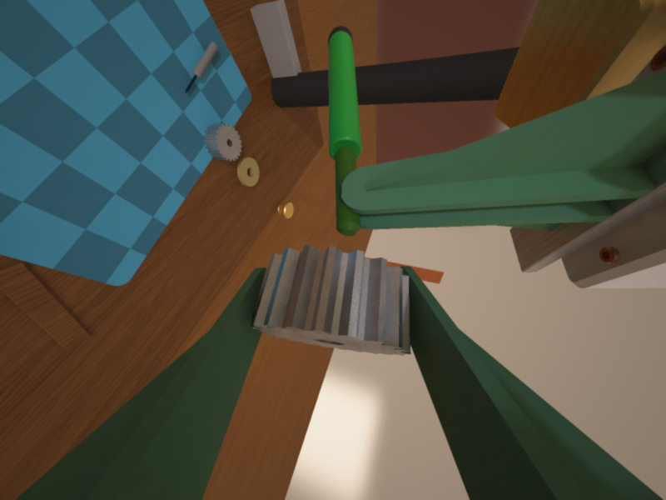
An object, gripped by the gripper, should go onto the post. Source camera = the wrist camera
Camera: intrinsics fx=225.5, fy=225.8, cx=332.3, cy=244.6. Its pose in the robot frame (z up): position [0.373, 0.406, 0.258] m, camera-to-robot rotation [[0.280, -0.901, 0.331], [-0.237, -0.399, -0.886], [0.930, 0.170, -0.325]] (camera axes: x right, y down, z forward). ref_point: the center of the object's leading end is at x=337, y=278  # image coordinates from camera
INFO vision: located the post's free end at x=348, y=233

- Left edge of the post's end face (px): x=342, y=233
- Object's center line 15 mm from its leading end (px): x=330, y=327
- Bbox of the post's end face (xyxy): [342, 230, 355, 236]
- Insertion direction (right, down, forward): [-0.01, -0.91, 0.41]
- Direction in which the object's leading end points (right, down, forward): [0.15, -0.87, 0.47]
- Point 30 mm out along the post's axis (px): x=353, y=331
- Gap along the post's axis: 13.9 mm
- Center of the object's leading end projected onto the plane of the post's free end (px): x=337, y=239
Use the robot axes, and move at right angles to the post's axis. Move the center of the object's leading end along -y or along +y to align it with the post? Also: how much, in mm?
+y, 3.6 mm
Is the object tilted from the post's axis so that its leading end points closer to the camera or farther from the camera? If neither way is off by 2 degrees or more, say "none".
Farther
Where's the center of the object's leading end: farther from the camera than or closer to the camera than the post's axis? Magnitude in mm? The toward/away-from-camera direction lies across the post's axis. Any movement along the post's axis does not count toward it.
Farther, 4.4 mm
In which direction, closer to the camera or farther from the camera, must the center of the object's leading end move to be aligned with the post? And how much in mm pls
Closer, 4.4 mm
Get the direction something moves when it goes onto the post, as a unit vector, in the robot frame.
[0.95, 0.00, -0.30]
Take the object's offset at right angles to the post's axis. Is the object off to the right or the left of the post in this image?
The left
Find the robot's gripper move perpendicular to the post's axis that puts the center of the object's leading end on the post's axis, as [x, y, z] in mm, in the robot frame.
[1.4, 3.6, 4.5]
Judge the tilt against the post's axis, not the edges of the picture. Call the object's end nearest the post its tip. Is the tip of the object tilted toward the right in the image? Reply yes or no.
yes
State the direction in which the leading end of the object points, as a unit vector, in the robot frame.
[0.98, -0.10, -0.16]
